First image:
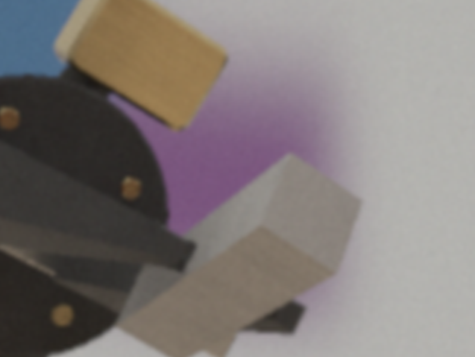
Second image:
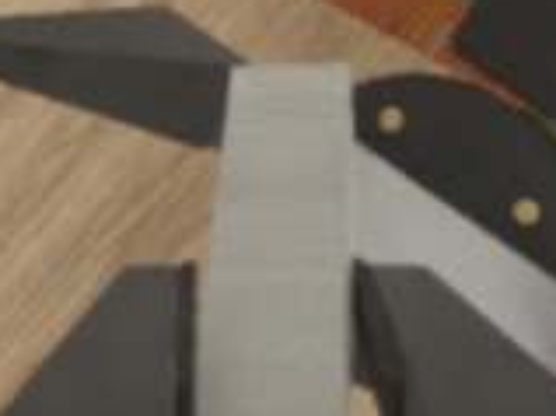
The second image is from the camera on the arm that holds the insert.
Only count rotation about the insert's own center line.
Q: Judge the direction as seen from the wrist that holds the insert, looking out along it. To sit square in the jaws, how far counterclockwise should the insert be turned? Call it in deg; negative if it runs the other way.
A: -5.7

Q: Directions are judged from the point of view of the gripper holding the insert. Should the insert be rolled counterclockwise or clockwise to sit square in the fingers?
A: Clockwise
